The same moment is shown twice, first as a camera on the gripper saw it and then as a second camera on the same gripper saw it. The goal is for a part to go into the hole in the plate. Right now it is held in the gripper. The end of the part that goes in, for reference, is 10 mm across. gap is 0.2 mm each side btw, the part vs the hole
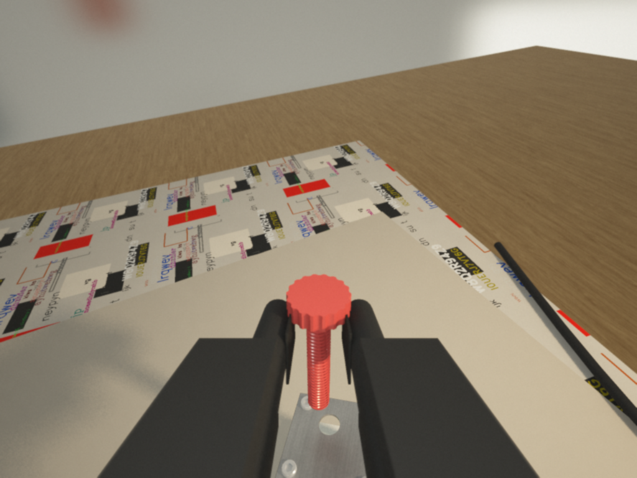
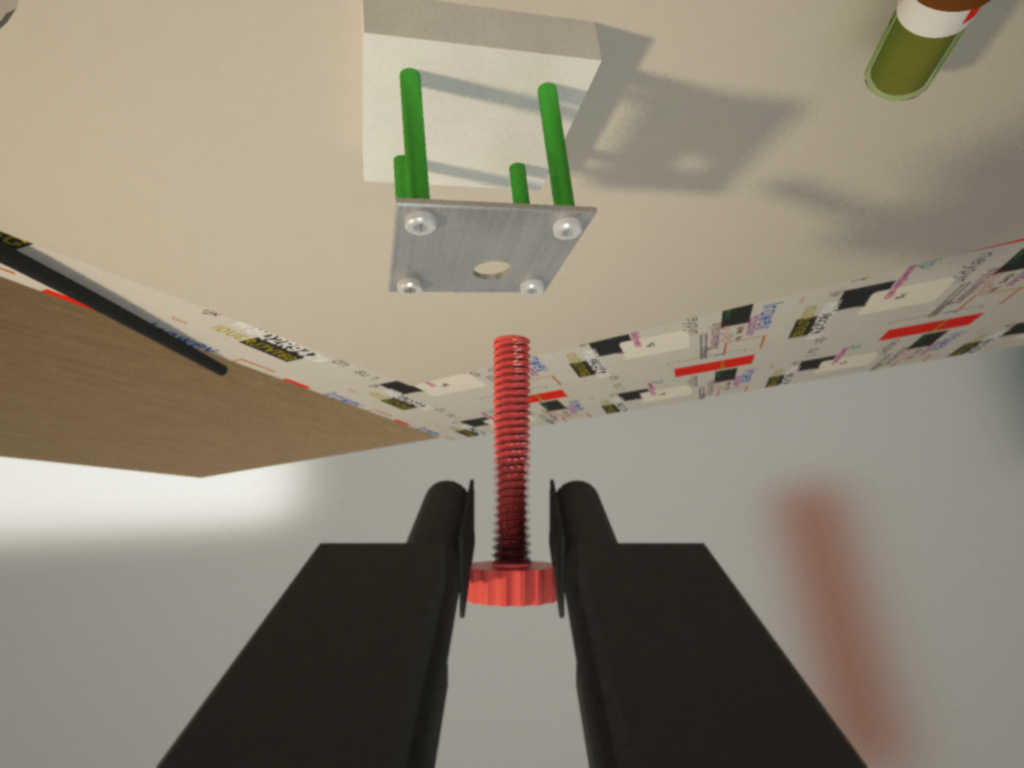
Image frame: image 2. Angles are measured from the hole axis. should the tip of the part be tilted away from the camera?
yes
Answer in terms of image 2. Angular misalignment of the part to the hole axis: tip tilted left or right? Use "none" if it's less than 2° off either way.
Right
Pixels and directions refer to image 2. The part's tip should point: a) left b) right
a
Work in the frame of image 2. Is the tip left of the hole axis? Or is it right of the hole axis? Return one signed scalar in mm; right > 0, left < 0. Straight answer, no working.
3.1
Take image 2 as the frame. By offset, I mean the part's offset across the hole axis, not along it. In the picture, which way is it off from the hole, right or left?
right
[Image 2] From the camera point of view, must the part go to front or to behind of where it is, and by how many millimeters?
To front, 0.8 mm
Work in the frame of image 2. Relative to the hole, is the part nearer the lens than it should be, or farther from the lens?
Farther
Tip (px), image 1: x=318, y=401
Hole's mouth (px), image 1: x=329, y=424
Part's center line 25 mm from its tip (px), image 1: x=318, y=364
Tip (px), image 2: x=511, y=339
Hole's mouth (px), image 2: x=492, y=270
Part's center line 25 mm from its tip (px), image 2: x=511, y=436
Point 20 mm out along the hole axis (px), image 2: x=499, y=340
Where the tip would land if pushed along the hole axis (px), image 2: x=503, y=270
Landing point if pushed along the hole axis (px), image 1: x=322, y=422
